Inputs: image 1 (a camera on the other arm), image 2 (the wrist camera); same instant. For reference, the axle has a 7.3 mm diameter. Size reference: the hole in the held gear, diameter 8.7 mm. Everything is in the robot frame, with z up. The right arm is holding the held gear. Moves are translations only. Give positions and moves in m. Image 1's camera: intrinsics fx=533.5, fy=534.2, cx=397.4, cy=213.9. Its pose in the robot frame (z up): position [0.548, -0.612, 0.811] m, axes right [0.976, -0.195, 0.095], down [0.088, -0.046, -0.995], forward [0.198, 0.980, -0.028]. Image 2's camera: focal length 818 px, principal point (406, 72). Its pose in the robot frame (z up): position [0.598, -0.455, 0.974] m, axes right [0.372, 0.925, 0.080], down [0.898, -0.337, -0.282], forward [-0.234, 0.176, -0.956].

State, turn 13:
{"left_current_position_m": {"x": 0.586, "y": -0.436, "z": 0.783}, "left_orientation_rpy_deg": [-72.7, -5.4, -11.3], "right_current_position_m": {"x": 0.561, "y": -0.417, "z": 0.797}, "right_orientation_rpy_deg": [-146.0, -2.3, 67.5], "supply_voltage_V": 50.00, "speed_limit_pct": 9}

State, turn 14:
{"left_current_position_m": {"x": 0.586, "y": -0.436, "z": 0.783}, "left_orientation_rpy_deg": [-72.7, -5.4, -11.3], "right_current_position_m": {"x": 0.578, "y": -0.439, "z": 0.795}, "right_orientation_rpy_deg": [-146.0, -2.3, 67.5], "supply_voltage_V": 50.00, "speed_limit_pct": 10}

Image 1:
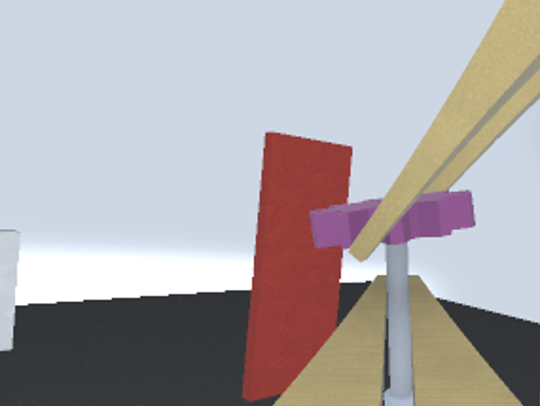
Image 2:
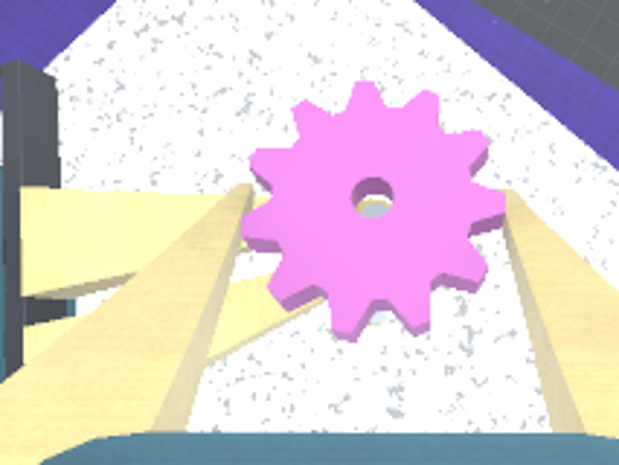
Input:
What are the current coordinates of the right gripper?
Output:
{"x": 0.578, "y": -0.439, "z": 0.795}
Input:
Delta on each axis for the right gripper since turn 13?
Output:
{"x": 0.017, "y": -0.022, "z": -0.002}
